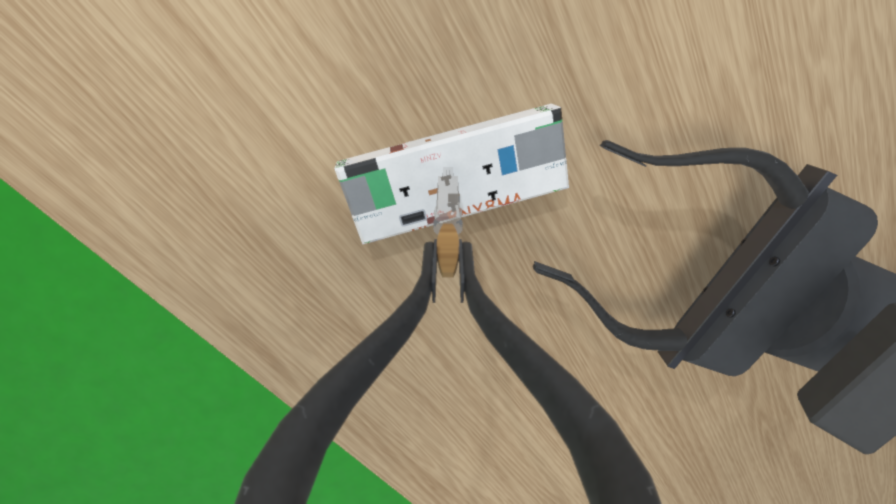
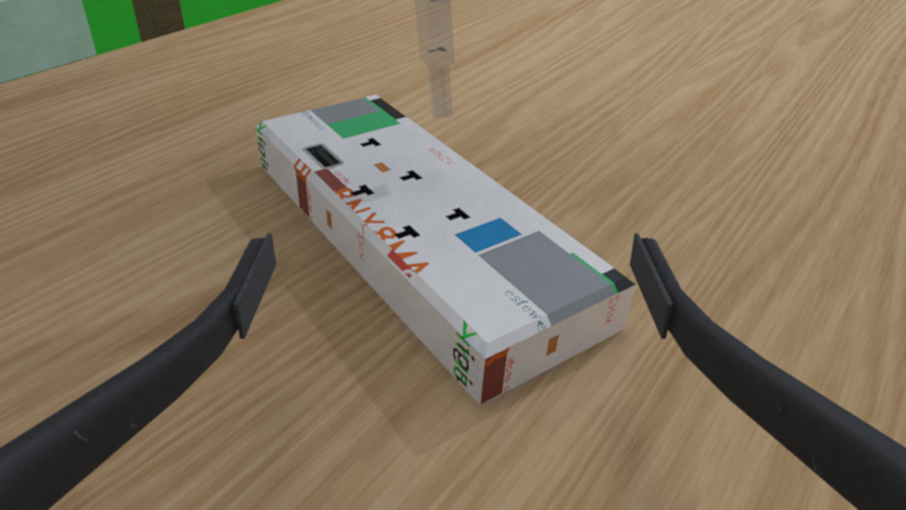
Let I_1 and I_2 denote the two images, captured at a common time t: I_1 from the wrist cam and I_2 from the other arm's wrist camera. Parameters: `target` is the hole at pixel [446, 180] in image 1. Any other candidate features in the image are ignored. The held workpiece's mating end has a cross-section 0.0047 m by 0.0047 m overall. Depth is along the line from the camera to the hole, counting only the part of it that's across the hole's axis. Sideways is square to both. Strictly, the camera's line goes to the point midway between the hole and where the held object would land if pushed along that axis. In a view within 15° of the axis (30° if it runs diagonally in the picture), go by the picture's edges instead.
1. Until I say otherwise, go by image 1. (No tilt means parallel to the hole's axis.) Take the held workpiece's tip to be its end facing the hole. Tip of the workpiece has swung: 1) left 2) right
2

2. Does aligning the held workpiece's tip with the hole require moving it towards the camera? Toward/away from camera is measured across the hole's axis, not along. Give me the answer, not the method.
No

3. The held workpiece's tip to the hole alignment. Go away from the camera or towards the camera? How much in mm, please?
9.1 mm away

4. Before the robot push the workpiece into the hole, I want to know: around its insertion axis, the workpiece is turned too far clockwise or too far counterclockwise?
Too far clockwise

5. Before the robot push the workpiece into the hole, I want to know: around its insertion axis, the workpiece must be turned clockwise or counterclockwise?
Counterclockwise

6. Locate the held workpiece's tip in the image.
(448, 171)

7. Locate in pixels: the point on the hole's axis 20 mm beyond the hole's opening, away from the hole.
(452, 193)

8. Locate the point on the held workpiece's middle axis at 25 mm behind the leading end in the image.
(448, 192)

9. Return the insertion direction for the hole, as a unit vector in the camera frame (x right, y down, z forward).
[-0.14, -0.45, 0.88]

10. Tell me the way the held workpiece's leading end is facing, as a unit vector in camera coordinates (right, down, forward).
[0.00, -0.51, 0.86]

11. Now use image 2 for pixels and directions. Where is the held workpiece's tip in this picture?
(441, 115)

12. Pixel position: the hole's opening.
(409, 176)

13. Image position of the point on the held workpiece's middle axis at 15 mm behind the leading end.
(436, 58)

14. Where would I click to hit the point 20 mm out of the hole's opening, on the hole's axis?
(410, 108)

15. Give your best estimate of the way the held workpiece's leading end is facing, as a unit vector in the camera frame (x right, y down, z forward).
[0.07, 0.86, 0.51]

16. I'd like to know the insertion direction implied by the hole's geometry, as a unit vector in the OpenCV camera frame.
[-0.04, 0.80, 0.60]

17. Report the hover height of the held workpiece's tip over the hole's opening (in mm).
15.9

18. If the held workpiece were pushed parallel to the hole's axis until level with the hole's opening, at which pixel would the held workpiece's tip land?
(439, 168)

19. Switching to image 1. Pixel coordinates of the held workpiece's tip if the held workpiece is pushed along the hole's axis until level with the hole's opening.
(443, 162)
